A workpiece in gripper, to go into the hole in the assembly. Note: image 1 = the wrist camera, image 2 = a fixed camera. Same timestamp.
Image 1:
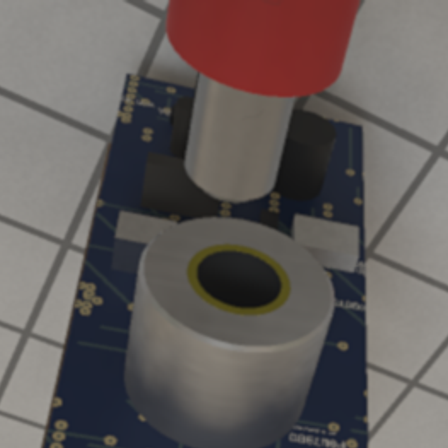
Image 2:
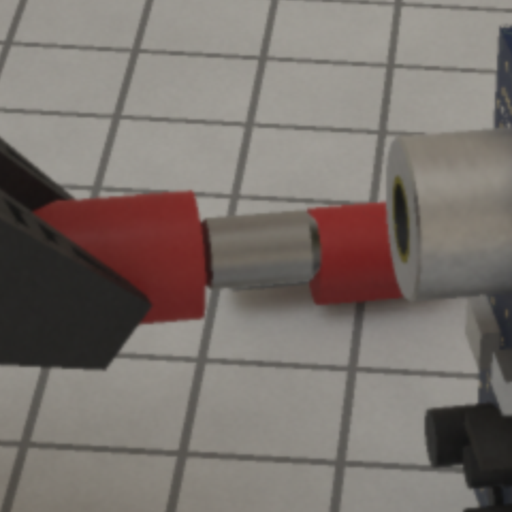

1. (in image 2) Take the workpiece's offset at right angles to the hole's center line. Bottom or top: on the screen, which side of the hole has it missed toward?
bottom
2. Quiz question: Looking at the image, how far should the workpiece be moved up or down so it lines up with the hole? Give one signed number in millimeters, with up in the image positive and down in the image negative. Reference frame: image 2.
+2.1 mm
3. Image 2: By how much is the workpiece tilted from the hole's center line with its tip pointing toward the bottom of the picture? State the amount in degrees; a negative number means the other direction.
0.0
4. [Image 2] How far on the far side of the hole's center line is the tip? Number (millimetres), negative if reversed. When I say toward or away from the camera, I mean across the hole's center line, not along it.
-2.1
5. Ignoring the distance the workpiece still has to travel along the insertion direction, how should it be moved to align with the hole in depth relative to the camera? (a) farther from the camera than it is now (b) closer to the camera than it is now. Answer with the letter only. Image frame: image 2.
a
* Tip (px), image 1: (228, 182)
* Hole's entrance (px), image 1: (239, 279)
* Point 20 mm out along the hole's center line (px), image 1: (278, 103)
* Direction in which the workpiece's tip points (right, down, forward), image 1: [-0.25, 0.62, 0.75]
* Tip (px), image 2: (316, 244)
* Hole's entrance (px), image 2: (401, 219)
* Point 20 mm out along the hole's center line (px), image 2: (232, 233)
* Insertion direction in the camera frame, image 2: [0.97, -0.08, 0.21]
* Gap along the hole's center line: 10.6 mm
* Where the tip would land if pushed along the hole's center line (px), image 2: (405, 237)
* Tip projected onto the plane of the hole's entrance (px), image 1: (210, 269)
